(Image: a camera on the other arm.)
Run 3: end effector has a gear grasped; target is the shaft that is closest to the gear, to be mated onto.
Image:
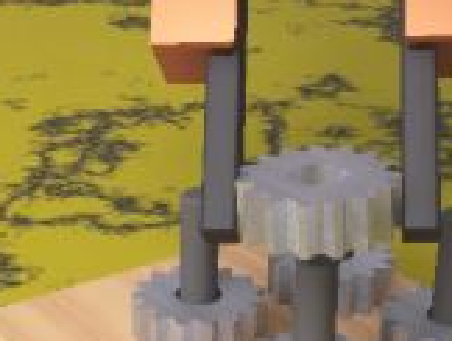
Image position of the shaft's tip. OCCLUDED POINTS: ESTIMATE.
(317, 257)
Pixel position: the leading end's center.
(319, 224)
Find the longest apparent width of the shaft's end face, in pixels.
38 px
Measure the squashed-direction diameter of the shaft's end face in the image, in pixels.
16 px
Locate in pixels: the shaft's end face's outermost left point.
(298, 256)
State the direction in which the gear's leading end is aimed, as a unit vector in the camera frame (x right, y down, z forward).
[0.07, 0.91, 0.42]
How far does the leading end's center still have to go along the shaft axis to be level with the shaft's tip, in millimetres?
8.9 mm
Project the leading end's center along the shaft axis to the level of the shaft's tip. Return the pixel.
(317, 264)
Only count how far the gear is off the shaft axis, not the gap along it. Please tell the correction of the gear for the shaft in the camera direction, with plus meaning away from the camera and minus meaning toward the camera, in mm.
+3.3 mm
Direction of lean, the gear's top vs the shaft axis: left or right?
Left
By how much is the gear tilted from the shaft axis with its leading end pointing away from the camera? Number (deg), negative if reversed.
+1
